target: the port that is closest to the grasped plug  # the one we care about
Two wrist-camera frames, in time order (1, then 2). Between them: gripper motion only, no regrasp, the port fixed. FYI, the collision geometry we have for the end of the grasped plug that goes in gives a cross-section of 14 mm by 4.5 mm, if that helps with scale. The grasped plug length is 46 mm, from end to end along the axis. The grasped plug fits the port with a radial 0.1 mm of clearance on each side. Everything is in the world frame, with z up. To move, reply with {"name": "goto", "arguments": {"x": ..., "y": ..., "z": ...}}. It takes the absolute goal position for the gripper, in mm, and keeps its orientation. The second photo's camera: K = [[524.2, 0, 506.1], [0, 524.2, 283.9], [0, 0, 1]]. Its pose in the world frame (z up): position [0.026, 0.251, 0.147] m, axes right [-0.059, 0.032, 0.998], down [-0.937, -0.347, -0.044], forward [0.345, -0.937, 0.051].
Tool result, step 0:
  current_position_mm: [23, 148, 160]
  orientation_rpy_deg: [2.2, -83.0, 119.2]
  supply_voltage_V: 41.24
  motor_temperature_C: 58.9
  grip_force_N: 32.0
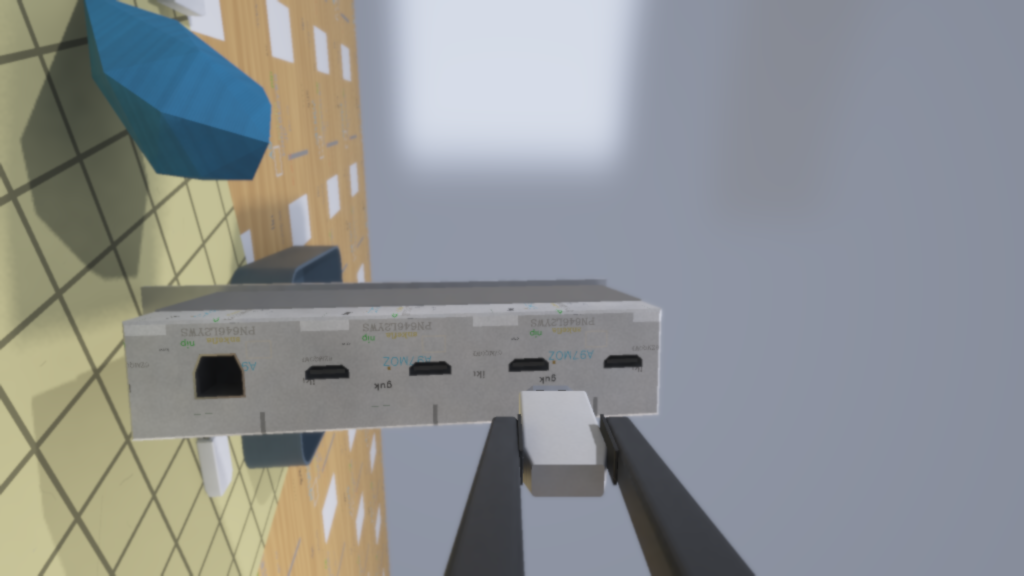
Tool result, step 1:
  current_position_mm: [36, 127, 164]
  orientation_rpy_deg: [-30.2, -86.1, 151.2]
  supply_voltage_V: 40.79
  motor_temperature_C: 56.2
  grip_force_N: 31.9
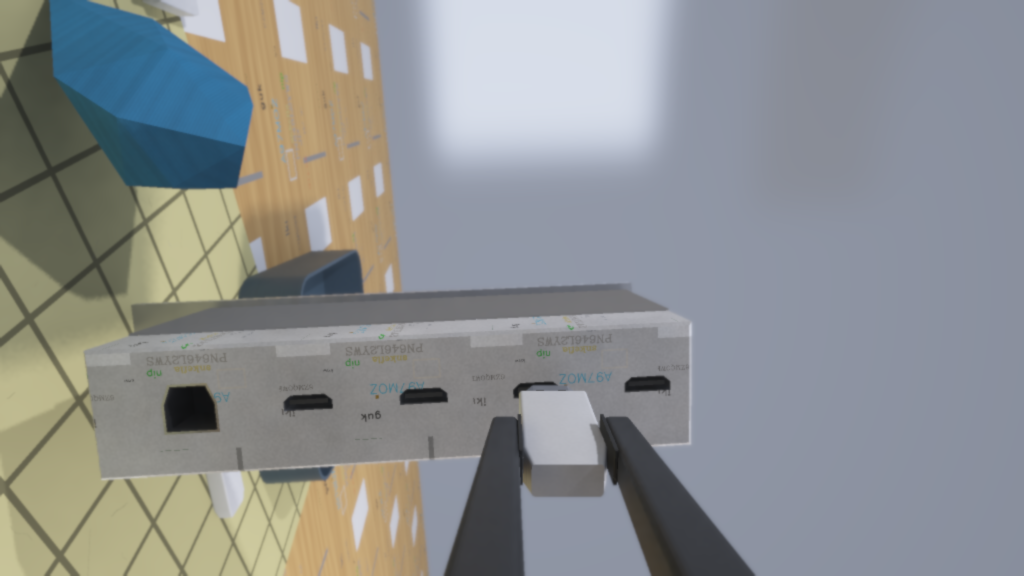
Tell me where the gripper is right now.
[36, 127, 164]
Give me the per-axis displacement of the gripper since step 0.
[13, -21, 4]
